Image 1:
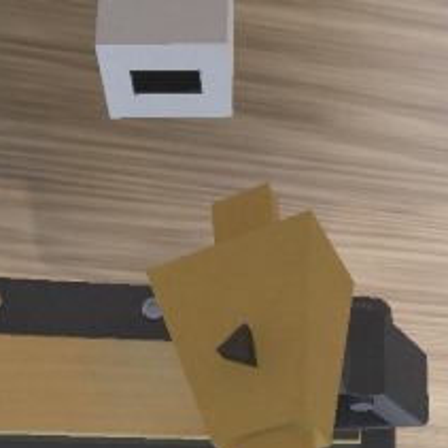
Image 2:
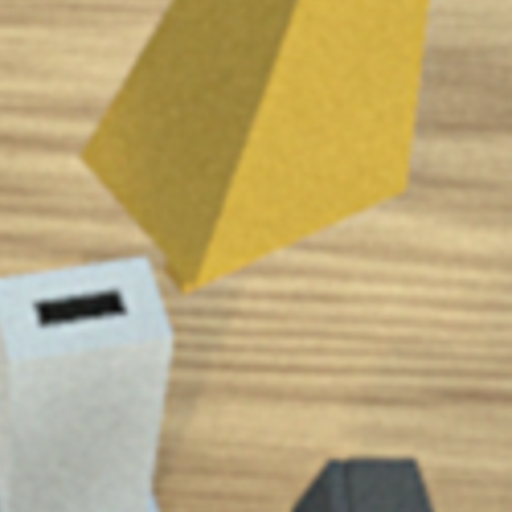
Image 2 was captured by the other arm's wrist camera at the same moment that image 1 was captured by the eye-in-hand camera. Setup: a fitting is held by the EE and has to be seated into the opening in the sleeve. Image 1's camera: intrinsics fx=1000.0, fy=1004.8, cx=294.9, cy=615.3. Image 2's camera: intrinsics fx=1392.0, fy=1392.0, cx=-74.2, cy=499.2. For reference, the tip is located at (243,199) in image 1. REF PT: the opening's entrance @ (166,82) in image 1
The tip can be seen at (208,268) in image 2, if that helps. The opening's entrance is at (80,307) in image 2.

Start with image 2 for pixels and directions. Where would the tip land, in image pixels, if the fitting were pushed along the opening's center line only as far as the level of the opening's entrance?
(194,352)

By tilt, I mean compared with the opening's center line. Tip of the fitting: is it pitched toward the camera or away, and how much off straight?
Away, 2°

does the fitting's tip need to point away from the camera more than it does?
no

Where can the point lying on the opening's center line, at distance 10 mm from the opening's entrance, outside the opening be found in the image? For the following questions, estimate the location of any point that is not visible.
(84,242)

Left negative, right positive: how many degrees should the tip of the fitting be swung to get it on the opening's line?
7°

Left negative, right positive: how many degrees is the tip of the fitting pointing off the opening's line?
-7°

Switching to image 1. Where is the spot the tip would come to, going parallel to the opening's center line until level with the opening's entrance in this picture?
(244,131)

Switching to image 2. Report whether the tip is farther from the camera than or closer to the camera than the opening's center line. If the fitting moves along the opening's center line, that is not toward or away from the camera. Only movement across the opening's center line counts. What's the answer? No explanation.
Closer

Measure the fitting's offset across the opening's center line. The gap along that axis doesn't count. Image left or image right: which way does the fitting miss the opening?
Image right

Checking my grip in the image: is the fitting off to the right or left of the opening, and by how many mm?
Right, 12.6 mm

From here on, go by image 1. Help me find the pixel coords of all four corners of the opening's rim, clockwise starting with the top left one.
(131,72), (198,71), (200,92), (135,93)

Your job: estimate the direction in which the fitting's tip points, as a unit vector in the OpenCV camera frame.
[-0.11, -0.95, 0.30]

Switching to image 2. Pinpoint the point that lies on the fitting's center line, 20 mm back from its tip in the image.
(263,114)

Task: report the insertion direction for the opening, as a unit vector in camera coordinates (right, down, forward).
[0.05, 0.56, 0.83]

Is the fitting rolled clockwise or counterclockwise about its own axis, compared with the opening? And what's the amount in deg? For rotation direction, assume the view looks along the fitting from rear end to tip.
22° counterclockwise

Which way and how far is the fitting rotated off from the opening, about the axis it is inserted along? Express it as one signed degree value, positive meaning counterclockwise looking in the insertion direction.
+22°
